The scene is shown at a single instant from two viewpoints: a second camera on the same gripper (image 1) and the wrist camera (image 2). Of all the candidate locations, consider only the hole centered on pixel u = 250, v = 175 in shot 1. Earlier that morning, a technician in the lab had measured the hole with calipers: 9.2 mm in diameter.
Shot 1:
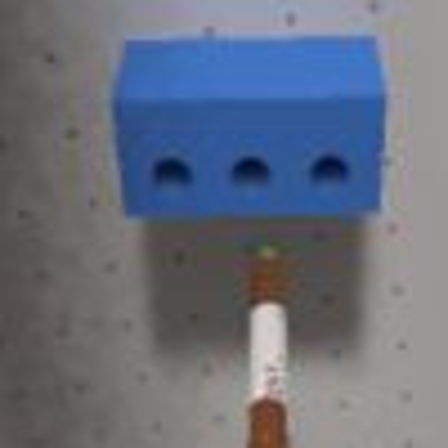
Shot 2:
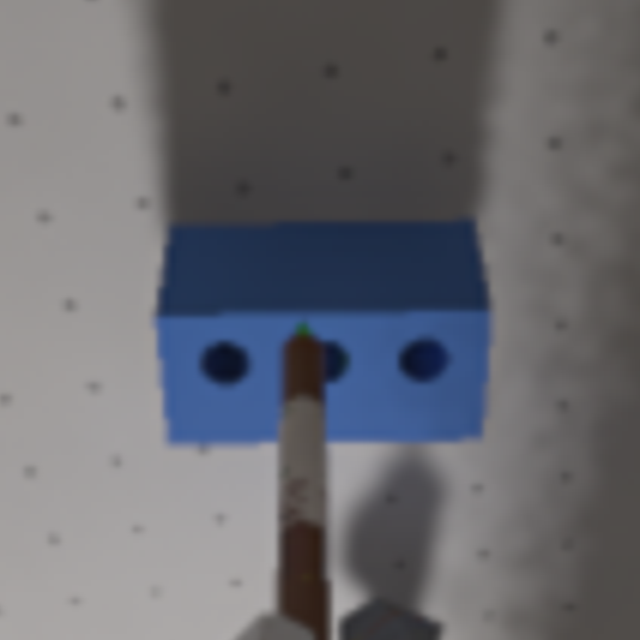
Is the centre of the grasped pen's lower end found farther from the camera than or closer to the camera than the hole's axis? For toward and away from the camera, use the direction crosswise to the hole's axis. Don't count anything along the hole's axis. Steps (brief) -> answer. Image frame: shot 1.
Shot 1: leading end at (267, 248), hole at (250, 175)
Shot 2: leading end at (302, 323), hole at (324, 362)
Let g be the gap along the axis, d the offset away from shot 1's camera, and s the offset to the right in shot 1
s ≈ 4.0 mm
In shot 1 it looks 15.5 mm out along the axis: 0.45 g + 0.89 d - 0.02 s = 15.5
In shot 2 it looks -6.5 mm out along the axis: 0.53 g - 0.85 d - 0.04 s = -6.5
Solving: g = 8.9 mm, d = 13.0 mm
Final answer: Farther
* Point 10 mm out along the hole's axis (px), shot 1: (250, 197)
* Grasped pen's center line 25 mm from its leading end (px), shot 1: (267, 311)
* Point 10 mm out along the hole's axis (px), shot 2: (324, 393)
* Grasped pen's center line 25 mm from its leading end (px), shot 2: (303, 406)
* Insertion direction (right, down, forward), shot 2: [0.00, -0.69, 0.73]
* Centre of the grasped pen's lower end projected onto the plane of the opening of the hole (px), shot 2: (302, 296)
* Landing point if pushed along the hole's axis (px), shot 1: (268, 228)
